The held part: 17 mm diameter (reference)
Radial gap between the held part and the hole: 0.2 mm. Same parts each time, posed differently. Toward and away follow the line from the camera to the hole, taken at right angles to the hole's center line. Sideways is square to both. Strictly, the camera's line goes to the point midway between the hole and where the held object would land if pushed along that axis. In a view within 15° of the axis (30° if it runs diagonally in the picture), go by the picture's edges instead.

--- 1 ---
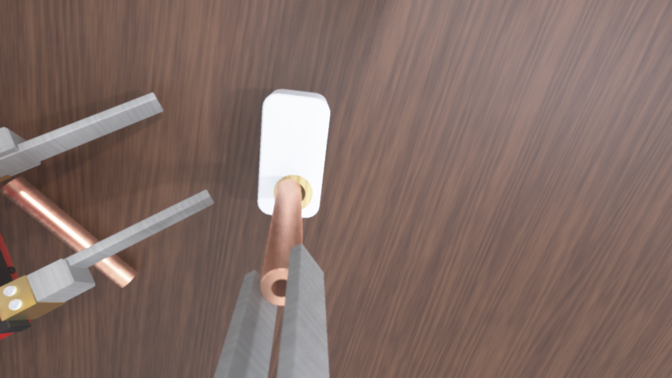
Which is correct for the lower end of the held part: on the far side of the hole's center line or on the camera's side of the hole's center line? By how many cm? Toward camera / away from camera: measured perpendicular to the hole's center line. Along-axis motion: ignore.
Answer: Camera's side, 0.44 cm

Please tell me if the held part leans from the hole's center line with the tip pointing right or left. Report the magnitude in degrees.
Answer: Left, 1.8°
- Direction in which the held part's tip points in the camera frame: [-0.10, -0.32, 0.94]

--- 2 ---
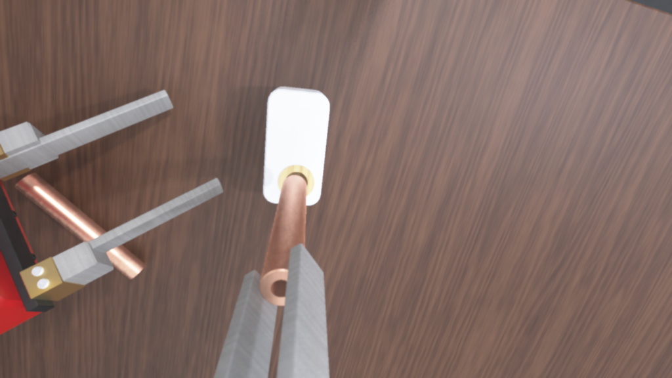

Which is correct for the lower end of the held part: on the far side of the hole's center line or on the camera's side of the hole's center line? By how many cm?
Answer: Camera's side, 0.58 cm

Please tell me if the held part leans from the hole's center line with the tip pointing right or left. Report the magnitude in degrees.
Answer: Right, 1.9°
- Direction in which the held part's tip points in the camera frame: [-0.06, -0.35, 0.94]

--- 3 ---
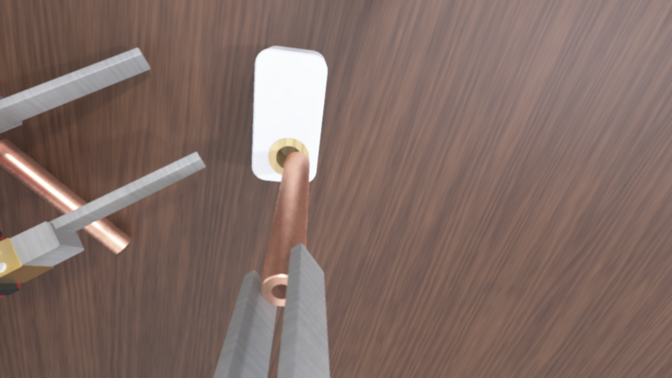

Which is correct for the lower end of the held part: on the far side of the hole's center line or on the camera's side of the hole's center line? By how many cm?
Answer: Far side, 0.03 cm
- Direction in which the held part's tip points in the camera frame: [-0.04, -0.50, 0.87]

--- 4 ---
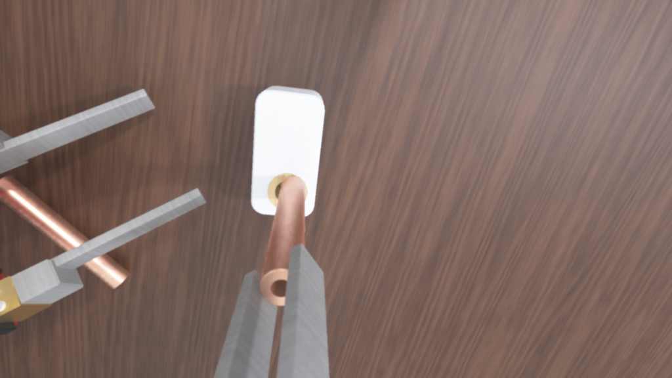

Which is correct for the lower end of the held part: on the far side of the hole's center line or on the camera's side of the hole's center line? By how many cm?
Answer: Camera's side, 0.48 cm

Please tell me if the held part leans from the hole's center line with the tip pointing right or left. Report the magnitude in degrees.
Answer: Left, 0.4°
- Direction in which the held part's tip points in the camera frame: [-0.07, -0.34, 0.94]

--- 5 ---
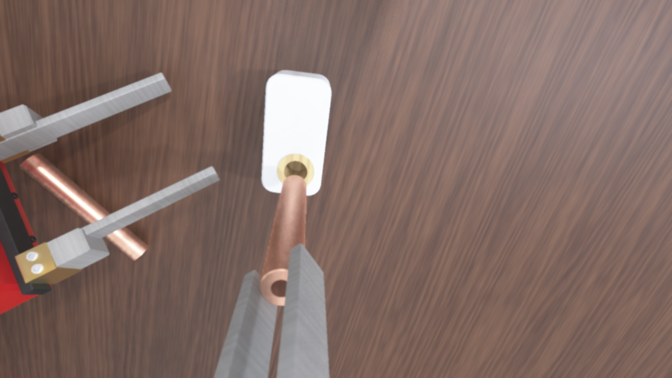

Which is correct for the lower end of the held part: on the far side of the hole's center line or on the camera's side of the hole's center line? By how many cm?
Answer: Far side, 0.27 cm

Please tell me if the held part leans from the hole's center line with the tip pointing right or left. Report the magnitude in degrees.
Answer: Left, 1.1°
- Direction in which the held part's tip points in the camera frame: [-0.06, -0.35, 0.94]

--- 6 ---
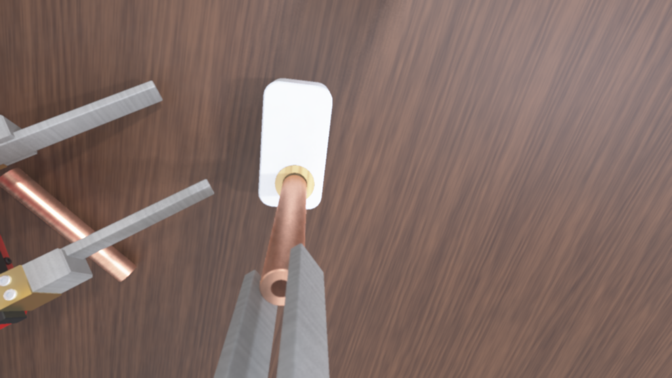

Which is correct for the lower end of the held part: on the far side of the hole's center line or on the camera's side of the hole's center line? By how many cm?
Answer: 0.00 cm

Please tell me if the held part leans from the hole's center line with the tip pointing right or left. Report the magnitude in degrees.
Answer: 0.0°
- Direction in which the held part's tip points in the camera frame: [-0.06, -0.35, 0.94]

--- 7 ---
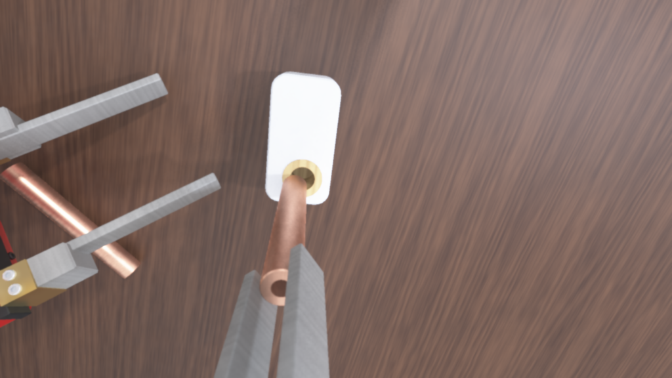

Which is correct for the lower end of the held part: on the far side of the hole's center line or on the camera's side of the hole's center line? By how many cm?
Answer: Far side, 0.54 cm

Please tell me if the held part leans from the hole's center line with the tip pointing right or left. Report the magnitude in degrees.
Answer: 0.0°
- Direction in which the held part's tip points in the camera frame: [-0.06, -0.35, 0.94]

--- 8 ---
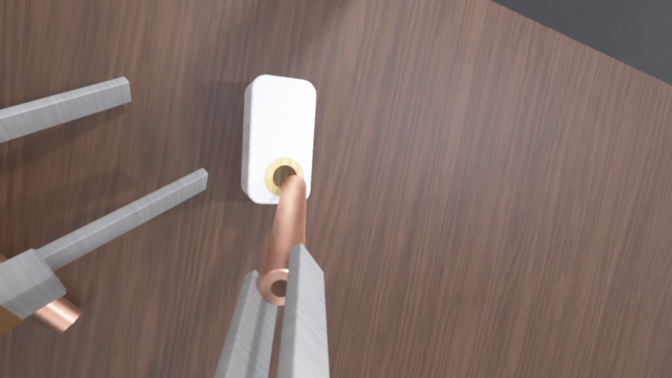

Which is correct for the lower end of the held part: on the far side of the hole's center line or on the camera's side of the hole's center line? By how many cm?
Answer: Far side, 0.72 cm

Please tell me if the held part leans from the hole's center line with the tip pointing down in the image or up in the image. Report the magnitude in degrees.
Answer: Up, 19.0°
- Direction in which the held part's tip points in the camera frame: [-0.06, -0.35, 0.94]
